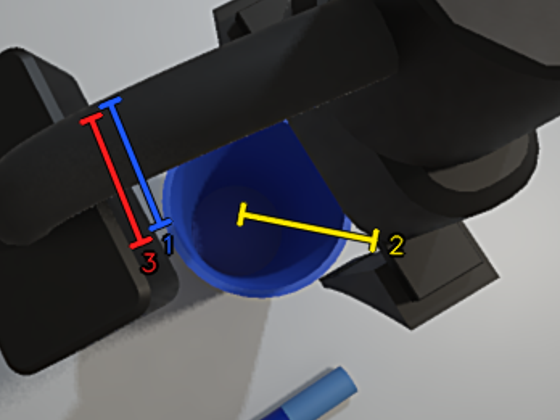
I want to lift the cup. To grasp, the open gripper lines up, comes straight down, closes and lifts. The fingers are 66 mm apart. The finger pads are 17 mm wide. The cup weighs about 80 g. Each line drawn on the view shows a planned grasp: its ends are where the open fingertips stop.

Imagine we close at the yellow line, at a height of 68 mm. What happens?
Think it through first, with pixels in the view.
Open fingertips: (241, 214) and (374, 240)
Way in: clear.
The fingers overlap it by 32 mm from their tips.
Width at the pads: 5 mm
Once gripped, the pads press on it about 10° from head-on.
Weight: about 80 g
Center of mass: (244, 218), 39 mm horizontally from the middle of where it's gripped
The pads can hold that.
Answer: It's held firmly, and lifts cleanly.
